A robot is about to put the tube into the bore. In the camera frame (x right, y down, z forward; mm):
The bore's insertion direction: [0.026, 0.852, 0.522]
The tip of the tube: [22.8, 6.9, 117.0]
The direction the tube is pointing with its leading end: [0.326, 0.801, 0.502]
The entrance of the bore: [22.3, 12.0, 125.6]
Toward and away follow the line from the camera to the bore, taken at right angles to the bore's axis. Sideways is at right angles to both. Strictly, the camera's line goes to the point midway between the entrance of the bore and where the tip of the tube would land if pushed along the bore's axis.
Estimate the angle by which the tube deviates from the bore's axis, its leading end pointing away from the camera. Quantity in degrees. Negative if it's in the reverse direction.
4
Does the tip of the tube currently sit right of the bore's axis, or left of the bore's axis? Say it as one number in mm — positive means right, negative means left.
2
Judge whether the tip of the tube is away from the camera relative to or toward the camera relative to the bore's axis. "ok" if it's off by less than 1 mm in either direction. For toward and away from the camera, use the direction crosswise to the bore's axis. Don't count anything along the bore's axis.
toward
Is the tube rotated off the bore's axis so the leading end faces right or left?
right
